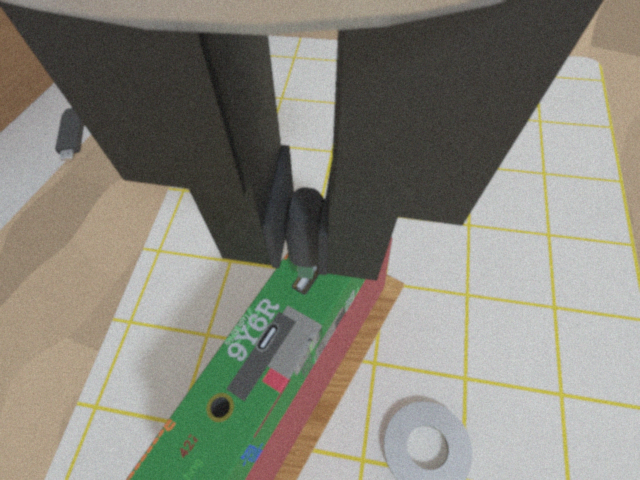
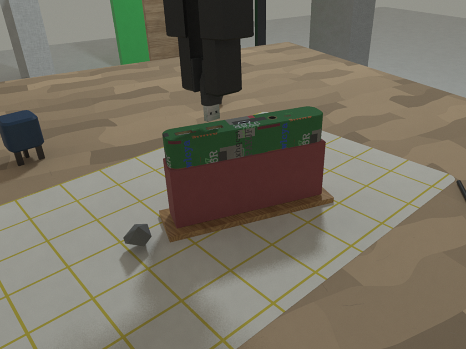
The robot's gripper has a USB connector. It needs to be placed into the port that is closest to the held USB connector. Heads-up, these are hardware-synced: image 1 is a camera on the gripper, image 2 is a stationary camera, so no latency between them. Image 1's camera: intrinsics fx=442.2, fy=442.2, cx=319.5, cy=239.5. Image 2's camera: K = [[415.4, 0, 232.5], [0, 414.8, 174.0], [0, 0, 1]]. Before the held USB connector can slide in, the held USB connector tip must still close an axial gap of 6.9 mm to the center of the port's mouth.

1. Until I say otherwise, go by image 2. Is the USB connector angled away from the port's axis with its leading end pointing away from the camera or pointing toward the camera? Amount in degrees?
Toward, 5 degrees
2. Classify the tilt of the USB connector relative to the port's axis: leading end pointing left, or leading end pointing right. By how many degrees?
0 degrees
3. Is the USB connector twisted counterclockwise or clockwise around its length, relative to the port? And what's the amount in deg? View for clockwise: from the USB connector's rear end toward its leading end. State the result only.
Counterclockwise, 22 degrees
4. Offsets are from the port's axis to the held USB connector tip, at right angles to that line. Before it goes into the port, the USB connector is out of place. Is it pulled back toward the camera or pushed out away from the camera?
Pulled back
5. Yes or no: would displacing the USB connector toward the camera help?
No
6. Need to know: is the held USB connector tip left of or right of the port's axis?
Left
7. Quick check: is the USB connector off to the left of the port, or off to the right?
It's off to the left.
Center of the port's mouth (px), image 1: [308, 275]
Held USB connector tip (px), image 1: [308, 261]
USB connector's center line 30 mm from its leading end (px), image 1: [306, 215]
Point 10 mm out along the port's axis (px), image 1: [306, 261]
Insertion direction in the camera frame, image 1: [0.06, 0.49, 0.87]
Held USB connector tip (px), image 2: [212, 119]
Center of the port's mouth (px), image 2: [214, 127]
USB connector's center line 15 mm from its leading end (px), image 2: [210, 99]
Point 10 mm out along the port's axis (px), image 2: [213, 115]
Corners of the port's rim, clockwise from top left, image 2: [205, 127], [221, 125], [223, 127], [207, 130]
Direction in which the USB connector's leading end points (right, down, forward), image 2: [0.04, 0.91, 0.41]
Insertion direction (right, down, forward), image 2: [0.03, 0.87, 0.48]
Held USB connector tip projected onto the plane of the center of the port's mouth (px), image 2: [212, 128]
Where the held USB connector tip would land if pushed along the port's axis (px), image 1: [310, 270]
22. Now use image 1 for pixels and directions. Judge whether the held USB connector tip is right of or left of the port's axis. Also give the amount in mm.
Right, 1 mm
